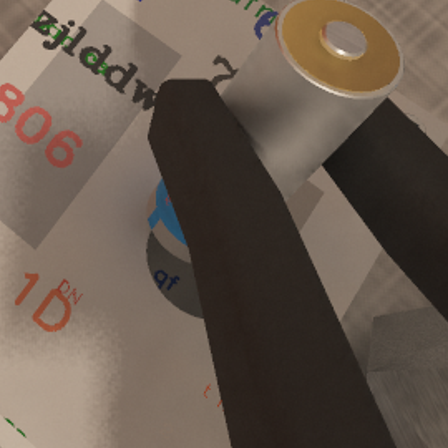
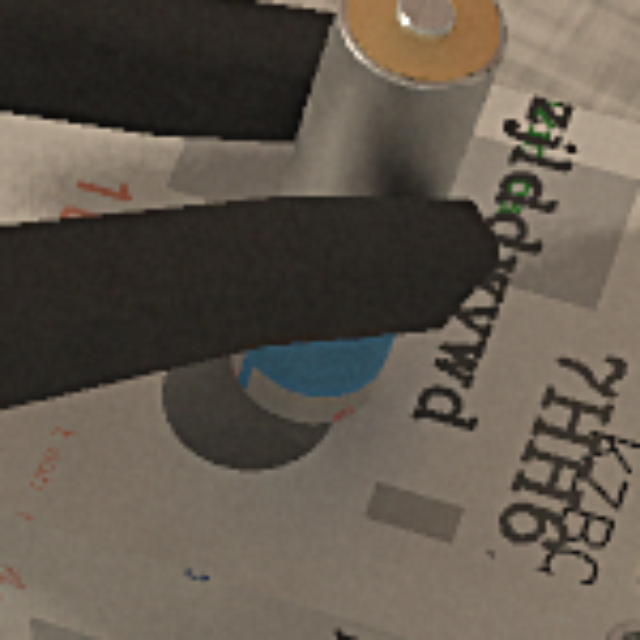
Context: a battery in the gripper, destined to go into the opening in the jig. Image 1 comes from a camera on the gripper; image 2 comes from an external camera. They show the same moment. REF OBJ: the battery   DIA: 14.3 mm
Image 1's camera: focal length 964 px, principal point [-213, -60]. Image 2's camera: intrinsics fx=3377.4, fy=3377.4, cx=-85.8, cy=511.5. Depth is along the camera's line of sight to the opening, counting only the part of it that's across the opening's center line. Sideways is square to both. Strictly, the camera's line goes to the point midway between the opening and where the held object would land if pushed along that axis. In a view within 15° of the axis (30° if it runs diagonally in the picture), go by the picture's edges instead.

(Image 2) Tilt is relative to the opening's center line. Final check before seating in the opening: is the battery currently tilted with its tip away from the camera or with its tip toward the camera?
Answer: It is tilted with its tip 4° toward the camera.
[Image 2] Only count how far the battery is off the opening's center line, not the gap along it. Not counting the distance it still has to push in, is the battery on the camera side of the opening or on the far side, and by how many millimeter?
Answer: On the far side, 3 mm.
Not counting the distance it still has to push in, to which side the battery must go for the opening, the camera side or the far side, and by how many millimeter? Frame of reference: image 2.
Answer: To the camera side, 3 mm.
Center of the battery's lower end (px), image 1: [192, 221]
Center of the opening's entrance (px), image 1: [201, 262]
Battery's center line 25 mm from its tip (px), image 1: [255, 145]
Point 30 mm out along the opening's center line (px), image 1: [291, 213]
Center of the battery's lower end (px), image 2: [304, 363]
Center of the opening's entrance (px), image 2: [250, 395]
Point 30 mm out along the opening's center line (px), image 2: [257, 216]
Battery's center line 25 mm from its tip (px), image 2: [360, 203]
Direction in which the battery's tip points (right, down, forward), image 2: [-0.10, 0.53, 0.84]
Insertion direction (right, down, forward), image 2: [0.07, 0.49, 0.87]
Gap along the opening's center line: 0.1 cm
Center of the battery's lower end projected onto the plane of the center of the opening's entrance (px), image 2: [304, 370]
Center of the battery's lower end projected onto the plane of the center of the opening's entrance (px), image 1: [189, 223]
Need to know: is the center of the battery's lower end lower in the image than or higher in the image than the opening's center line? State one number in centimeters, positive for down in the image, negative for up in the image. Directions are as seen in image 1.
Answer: -0.5
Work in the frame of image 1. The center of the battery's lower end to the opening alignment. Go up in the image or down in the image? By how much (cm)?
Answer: 0.5 cm down
